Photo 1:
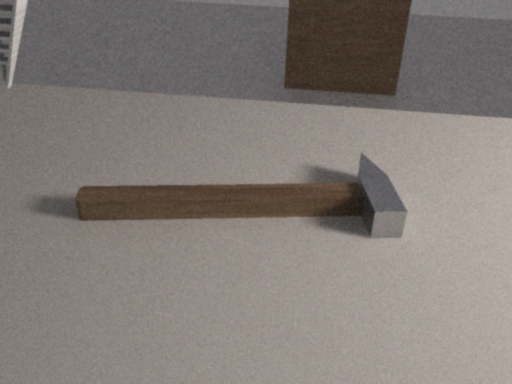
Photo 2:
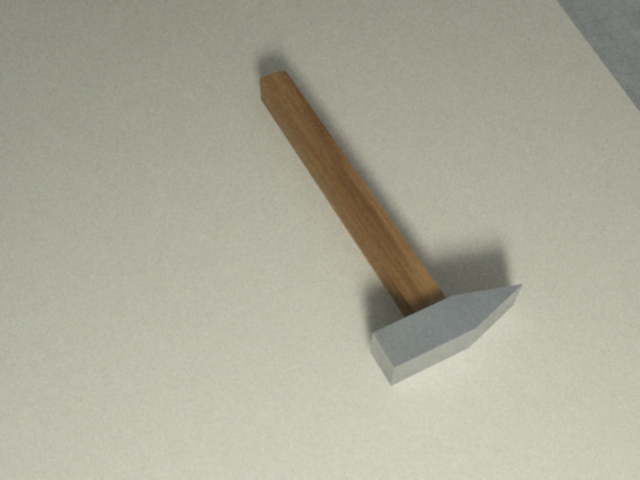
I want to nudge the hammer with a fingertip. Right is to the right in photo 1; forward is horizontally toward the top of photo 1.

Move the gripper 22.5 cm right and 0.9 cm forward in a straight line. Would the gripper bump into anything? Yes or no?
No
